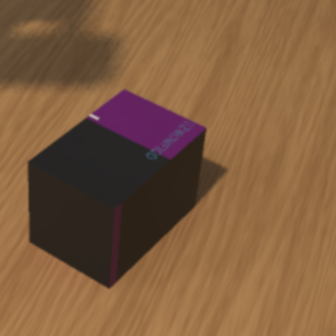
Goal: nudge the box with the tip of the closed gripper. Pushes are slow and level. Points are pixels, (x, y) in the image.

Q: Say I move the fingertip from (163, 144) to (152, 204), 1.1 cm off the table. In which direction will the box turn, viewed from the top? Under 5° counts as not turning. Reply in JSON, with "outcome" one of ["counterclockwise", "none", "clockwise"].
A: {"outcome": "clockwise"}
